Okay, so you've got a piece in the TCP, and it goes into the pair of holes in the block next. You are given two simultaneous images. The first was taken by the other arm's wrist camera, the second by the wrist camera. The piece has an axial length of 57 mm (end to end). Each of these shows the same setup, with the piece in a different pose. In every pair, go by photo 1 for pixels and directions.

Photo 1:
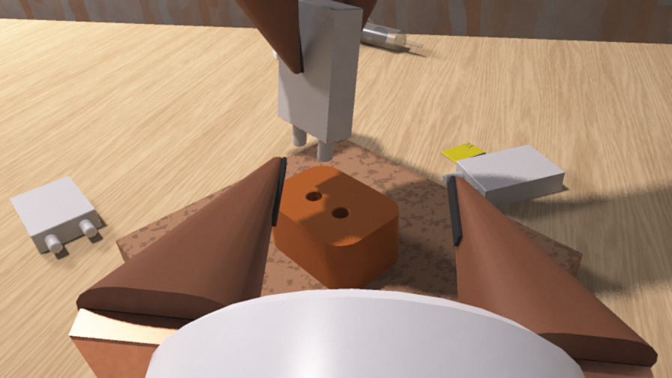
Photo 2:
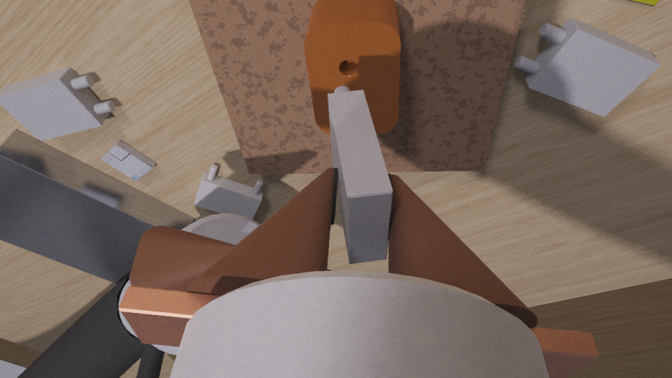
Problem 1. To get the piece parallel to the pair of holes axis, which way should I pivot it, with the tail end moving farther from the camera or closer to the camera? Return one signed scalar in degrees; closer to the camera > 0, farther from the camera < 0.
6
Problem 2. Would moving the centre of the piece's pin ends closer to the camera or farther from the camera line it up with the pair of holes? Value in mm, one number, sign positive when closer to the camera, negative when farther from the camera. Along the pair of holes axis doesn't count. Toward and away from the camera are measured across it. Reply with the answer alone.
3.5
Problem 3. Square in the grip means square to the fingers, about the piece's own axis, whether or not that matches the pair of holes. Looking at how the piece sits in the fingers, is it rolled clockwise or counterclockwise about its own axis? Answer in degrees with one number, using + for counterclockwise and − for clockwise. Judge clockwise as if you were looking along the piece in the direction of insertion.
8
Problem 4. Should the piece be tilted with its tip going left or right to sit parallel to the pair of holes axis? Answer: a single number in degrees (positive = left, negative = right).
-9
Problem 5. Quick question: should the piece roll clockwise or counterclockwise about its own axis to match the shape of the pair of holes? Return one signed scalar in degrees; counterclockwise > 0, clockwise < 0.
3
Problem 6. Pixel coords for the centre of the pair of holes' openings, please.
(327, 203)
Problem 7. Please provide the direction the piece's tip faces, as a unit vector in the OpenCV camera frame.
[-0.07, 0.88, 0.46]

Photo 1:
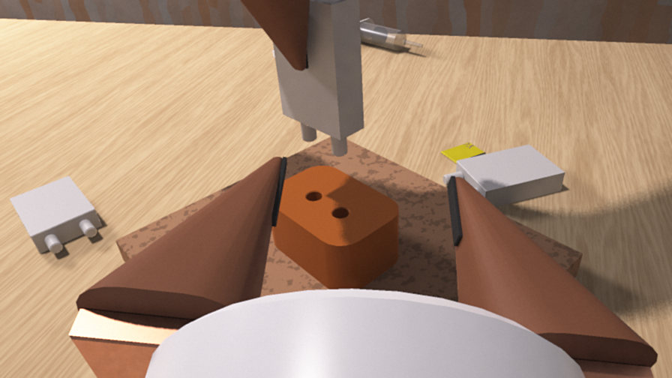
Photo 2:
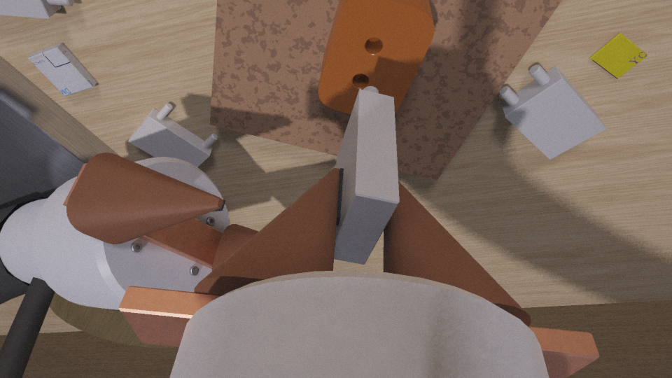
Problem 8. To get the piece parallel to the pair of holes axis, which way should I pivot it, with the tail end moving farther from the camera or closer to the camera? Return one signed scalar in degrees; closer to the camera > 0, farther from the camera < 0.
0
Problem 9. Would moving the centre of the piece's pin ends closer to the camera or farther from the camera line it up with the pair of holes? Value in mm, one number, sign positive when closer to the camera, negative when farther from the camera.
-1.7
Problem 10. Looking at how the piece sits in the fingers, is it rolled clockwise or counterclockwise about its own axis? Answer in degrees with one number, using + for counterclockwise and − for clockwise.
-8
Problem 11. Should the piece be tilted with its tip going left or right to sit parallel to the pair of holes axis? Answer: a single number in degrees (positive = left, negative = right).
0
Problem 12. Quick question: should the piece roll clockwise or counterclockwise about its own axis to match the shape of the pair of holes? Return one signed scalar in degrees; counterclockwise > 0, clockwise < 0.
-2
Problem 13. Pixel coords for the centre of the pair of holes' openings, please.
(327, 203)
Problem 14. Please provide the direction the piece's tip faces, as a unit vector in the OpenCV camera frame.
[0.07, 0.82, 0.57]

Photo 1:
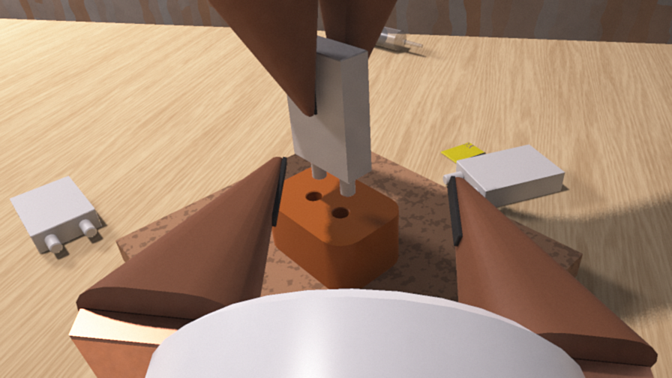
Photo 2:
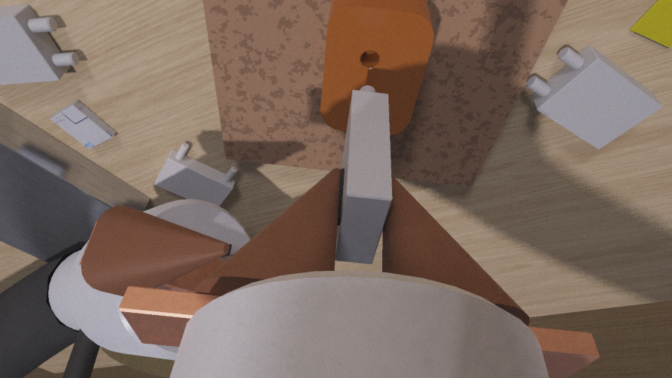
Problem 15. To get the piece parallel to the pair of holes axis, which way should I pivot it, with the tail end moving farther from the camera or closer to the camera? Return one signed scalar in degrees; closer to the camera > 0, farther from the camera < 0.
0
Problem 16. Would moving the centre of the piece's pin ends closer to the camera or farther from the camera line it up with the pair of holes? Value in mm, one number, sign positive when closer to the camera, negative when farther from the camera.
-4.3
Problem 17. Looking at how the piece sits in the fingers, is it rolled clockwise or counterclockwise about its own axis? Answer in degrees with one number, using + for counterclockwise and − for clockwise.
0
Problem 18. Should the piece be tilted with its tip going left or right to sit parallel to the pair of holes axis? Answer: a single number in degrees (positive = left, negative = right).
0
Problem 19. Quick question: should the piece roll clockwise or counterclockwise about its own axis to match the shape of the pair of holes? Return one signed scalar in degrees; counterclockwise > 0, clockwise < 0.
0
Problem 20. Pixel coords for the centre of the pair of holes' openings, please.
(327, 203)
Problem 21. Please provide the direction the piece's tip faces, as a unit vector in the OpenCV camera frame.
[0.07, 0.82, 0.57]

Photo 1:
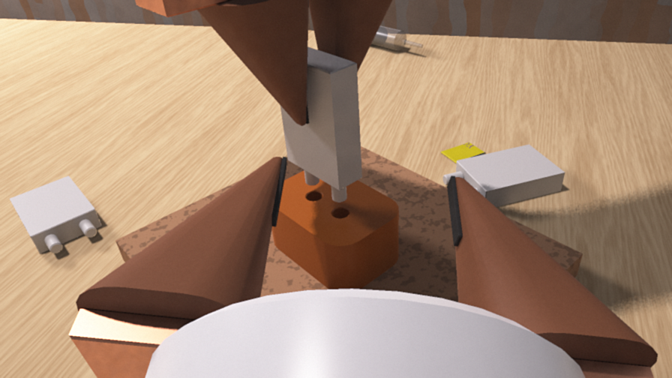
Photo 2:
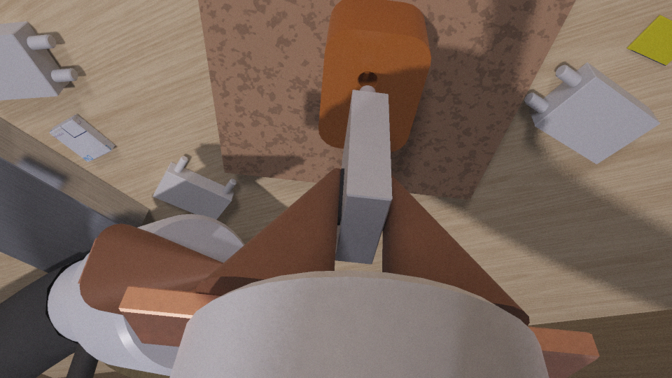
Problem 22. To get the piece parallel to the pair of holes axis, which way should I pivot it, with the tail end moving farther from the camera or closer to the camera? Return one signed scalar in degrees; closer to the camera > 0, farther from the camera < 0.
0
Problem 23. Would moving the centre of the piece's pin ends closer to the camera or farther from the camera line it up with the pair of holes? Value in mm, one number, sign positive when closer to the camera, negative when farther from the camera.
0.0
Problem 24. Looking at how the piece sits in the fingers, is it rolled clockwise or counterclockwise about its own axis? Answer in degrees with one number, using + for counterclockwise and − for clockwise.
0
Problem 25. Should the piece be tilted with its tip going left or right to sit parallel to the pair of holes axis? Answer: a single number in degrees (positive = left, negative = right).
0
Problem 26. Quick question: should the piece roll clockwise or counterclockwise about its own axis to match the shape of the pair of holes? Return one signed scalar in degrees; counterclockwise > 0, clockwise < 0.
0
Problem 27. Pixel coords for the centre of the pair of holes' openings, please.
(327, 203)
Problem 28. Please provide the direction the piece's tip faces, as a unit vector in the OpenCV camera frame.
[0.07, 0.82, 0.57]

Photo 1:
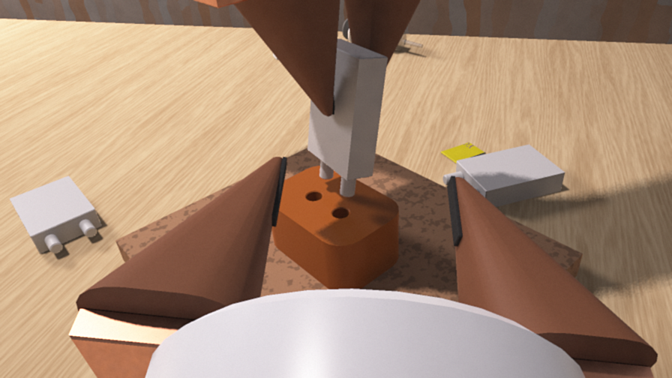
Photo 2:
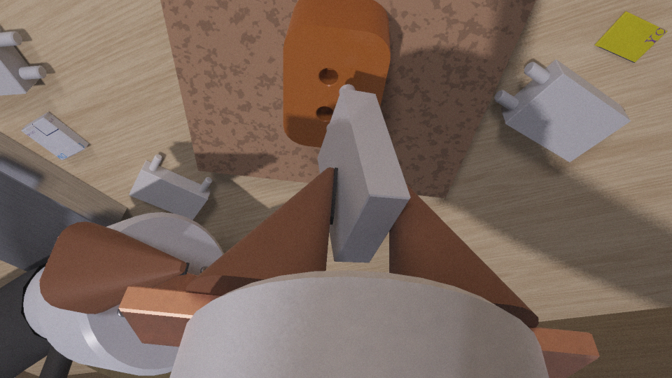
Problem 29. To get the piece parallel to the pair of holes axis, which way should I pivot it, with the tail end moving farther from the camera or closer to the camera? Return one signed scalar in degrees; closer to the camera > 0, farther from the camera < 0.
7
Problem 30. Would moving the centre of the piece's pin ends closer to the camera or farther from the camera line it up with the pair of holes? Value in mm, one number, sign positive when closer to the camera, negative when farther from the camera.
3.3
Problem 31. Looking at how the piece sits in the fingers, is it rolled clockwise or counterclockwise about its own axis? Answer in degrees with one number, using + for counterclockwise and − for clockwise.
-11
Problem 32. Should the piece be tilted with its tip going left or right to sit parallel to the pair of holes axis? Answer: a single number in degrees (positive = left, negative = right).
-9
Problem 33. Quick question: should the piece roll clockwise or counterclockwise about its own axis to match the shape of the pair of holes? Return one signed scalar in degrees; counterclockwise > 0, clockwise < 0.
11
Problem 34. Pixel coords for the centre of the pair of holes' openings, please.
(327, 203)
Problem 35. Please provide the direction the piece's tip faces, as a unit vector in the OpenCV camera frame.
[-0.08, 0.89, 0.45]
